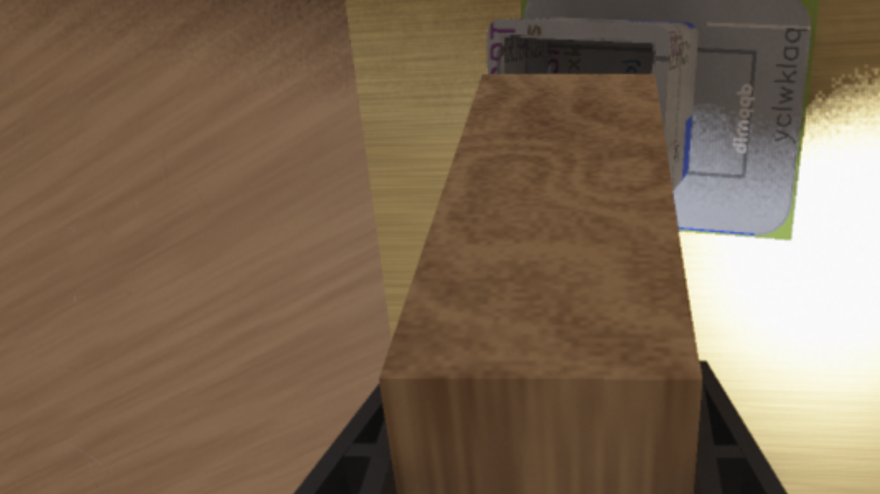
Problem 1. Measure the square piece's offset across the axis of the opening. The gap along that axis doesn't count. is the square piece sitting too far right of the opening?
yes
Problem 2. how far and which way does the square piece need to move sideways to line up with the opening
5.4 mm left
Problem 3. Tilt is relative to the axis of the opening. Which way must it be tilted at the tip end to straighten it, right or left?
right
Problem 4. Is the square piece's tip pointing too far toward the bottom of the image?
No
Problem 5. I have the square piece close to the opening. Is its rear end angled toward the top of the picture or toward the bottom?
Bottom
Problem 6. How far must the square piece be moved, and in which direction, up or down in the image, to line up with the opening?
5.6 mm up
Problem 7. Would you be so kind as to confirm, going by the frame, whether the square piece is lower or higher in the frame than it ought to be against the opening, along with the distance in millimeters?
Lower, 5.6 mm
